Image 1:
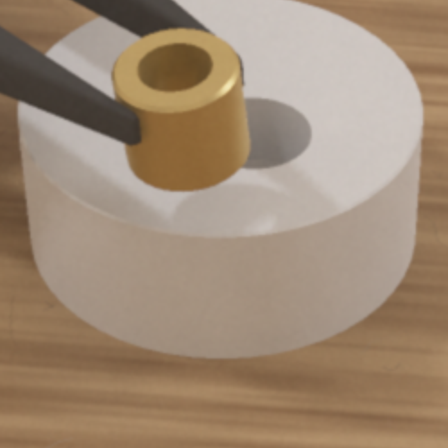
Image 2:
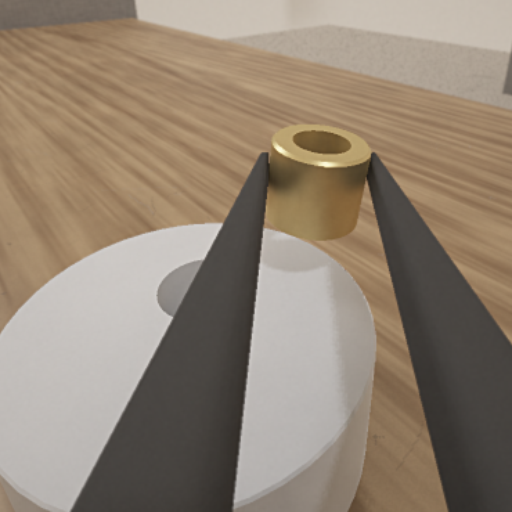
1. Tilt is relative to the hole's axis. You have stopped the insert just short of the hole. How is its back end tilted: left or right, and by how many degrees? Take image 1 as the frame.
Left, 5.3°

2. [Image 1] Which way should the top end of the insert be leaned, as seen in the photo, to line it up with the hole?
Right

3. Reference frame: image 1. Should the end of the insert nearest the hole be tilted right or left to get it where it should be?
left

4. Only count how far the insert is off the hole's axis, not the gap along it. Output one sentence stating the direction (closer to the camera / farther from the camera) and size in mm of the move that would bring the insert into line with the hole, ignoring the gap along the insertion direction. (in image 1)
Move it 30.6 mm farther from the camera.

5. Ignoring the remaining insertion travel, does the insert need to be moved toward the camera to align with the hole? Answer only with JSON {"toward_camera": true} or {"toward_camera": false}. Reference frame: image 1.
{"toward_camera": false}

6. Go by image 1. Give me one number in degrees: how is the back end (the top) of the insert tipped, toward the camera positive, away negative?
+3.4°

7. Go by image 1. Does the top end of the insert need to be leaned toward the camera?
No

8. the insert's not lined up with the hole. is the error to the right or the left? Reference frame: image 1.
to the left

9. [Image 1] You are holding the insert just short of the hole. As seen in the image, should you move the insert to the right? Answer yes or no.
Yes

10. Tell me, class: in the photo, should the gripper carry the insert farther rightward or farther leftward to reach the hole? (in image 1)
It should carry it farther rightward.
